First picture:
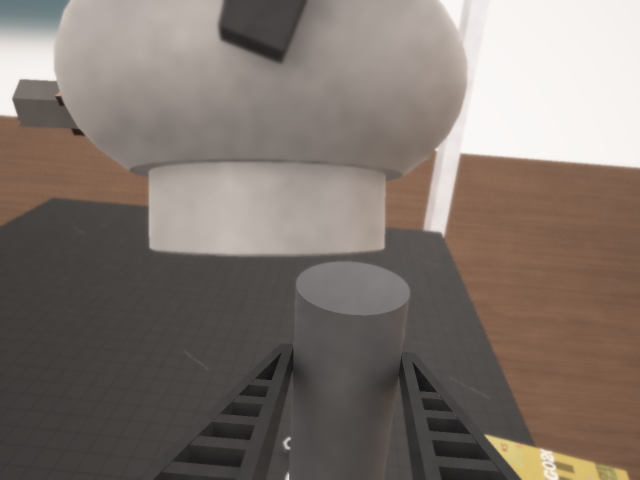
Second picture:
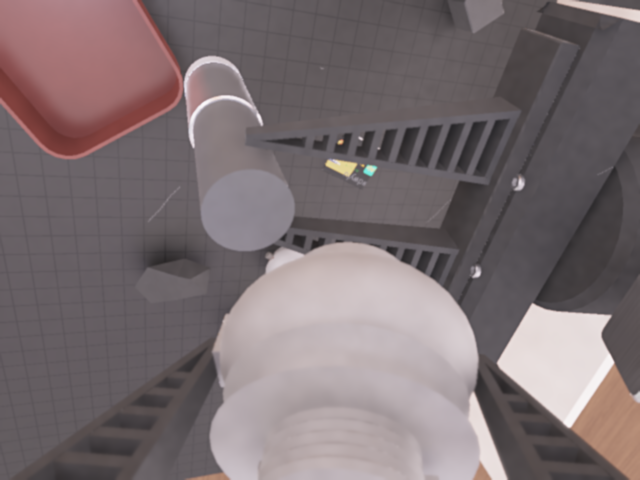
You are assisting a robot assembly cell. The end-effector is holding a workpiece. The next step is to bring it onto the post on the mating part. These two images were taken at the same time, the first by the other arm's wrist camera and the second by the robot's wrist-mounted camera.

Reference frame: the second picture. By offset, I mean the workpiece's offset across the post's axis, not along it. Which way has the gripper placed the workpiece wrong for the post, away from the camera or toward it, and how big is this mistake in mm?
Away from the camera, 24.7 mm.
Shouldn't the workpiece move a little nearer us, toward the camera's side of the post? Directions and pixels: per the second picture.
Yes
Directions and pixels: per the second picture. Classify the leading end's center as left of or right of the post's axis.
Right
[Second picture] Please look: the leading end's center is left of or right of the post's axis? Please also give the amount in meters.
Right, 0.0169 m
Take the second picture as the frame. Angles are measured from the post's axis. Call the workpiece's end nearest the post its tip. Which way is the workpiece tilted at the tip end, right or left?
Right
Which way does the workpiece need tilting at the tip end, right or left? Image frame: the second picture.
Left
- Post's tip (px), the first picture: (352, 285)
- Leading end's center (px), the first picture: (270, 247)
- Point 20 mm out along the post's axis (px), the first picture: (360, 199)
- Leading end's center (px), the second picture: (349, 295)
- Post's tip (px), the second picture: (249, 212)
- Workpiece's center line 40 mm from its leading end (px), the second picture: (343, 426)
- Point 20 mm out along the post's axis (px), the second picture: (260, 253)
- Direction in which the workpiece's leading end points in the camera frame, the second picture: [0.08, -0.55, 0.83]
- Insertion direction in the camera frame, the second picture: [-0.26, -0.54, 0.80]
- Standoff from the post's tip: 0.0190 m
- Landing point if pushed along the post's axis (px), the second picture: (329, 256)
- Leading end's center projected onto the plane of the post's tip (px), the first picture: (268, 349)
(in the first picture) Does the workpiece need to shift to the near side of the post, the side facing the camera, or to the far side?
far
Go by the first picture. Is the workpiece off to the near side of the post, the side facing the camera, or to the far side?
near
